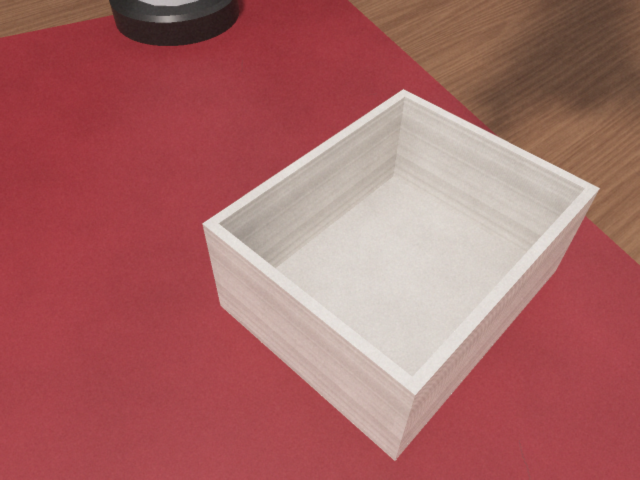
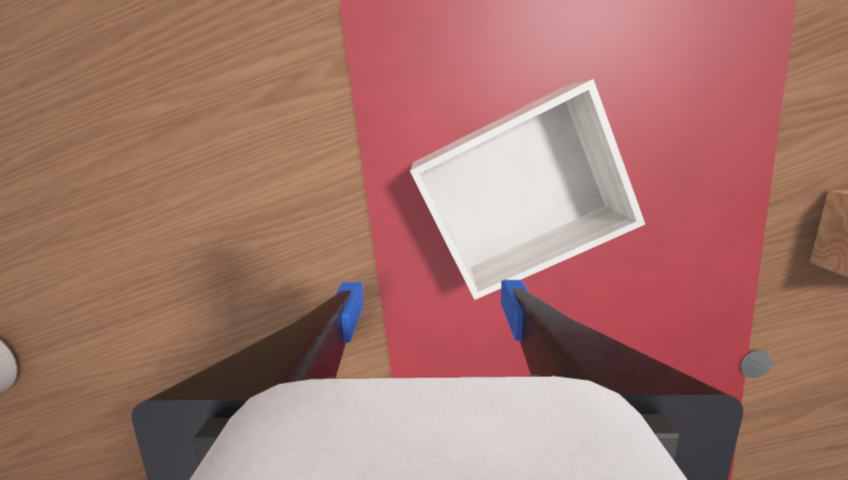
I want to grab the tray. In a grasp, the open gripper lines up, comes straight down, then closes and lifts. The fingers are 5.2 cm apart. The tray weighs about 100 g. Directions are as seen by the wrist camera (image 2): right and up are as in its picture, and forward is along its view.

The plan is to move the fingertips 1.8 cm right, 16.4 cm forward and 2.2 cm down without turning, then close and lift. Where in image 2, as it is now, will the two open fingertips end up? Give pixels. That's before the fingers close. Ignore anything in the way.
(417, 294) and (484, 293)

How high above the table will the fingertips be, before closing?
1.0 cm

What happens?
The fingers miss it, and close on air.

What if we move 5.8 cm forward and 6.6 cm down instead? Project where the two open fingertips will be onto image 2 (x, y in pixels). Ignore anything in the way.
(379, 405) and (479, 404)

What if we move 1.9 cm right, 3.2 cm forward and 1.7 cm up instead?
(415, 247) and (529, 246)

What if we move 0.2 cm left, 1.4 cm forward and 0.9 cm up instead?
(364, 267) and (490, 265)

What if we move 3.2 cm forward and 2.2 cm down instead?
(373, 331) and (487, 330)

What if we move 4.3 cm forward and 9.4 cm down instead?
(376, 476) and (483, 475)

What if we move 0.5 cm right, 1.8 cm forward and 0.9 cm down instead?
(380, 308) and (504, 307)

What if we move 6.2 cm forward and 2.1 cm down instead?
(380, 317) and (478, 316)
